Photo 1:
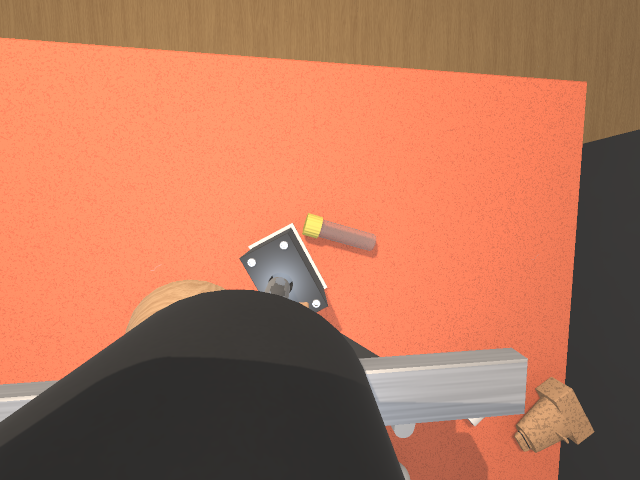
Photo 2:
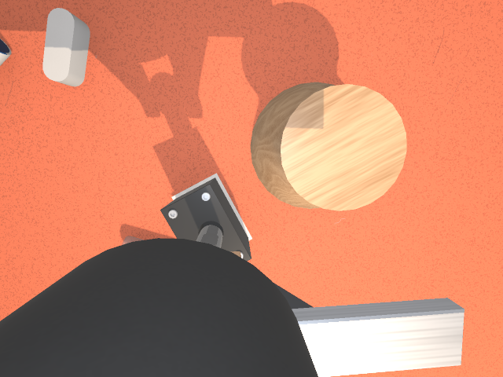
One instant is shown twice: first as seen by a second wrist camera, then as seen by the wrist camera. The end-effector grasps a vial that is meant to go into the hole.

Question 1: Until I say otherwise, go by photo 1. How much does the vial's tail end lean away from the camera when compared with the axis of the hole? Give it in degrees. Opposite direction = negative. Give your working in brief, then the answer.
Leading end at (278, 287)
10 mm back along its center line: (277, 292)
If it were straight, that would be at (277, 292)
The difference has a component of 0.1 px toward the camera
At about 1.8 px/mm, that's 0.1 / 1.8 = 0.1 mm
Its tail end leans asin(0.1 / 10) = 1° that way, so its leading end points away from the camera
Answer: -1
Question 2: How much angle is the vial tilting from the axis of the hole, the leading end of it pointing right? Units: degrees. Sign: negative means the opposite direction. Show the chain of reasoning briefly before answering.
Leading end at (278, 287)
10 mm back along its center line: (277, 292)
If it were straight, that would be at (277, 292)
The difference has a component of 0.1 px right
At about 1.87 px/mm, that's 0.1 / 1.87 = 0.1 mm
Its tail end leans asin(0.1 / 10) = 1° that way, so its leading end points left
Answer: -1
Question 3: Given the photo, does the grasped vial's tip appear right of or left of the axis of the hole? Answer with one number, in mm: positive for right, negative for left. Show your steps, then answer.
Leading end at (278, 287), hole at (280, 284)
Gap along the axis ≈ 5.1 mm
Pushed straight in, it lands at (279, 284)
Its miss has a component of 0.9 px left
Scale that way ≈ 1.69 px/mm
Offset = 0.9 / 1.69 = 0.5 mm
Answer: -0.5
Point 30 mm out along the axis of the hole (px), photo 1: (275, 302)
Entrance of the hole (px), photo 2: (210, 233)
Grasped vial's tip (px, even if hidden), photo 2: (211, 235)
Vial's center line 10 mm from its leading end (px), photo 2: (209, 241)
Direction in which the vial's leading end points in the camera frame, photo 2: [-0.05, -0.12, 0.99]
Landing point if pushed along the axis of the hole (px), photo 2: (211, 233)
